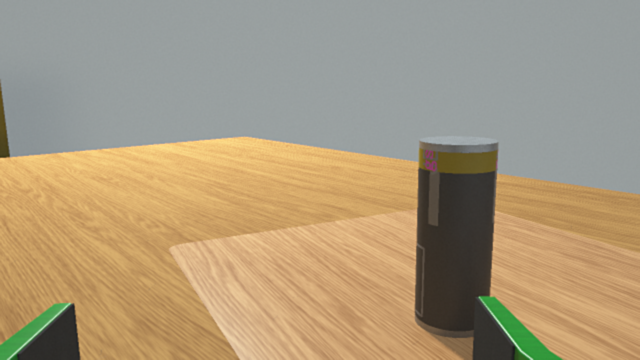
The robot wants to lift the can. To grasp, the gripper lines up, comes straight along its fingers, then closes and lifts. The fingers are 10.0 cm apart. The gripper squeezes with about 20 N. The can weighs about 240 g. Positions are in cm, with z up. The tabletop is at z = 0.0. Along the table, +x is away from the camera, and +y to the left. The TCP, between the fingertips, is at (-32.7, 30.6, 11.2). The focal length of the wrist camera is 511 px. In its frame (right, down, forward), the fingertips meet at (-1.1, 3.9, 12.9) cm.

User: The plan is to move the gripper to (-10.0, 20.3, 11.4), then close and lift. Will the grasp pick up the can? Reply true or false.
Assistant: true

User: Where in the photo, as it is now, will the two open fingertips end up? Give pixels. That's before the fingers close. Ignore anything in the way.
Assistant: (380, 170) and (525, 168)

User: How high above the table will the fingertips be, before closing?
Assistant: 11.4 cm

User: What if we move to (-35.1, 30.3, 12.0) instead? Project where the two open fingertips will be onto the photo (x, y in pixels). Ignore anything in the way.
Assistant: (35, 359) and (525, 350)
